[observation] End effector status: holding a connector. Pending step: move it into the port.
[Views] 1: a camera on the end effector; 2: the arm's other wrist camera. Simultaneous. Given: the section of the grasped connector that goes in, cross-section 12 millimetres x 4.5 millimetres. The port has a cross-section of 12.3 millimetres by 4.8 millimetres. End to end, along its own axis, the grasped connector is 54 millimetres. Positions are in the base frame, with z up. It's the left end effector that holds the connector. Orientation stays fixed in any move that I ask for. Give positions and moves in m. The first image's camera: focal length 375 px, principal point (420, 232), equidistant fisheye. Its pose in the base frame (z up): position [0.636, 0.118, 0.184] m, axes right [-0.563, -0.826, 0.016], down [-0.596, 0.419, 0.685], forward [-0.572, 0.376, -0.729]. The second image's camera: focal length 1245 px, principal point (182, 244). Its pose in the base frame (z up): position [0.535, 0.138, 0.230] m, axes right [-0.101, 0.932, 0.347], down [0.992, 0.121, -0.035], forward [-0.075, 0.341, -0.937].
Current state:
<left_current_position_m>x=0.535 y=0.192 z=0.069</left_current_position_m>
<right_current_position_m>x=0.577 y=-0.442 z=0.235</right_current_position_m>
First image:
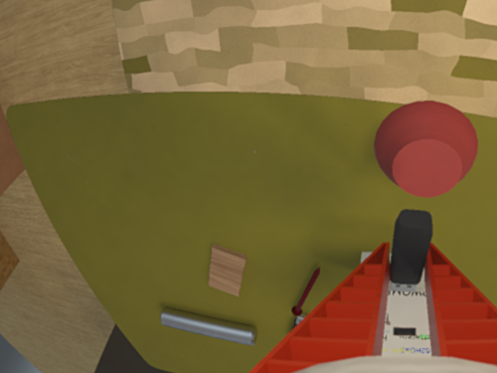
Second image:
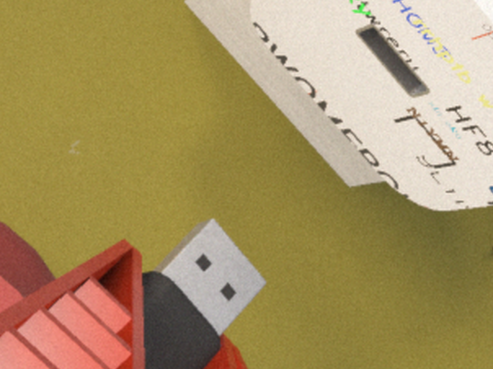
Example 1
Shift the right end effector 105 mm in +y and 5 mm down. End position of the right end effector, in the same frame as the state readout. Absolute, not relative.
x=0.577 y=-0.337 z=0.230
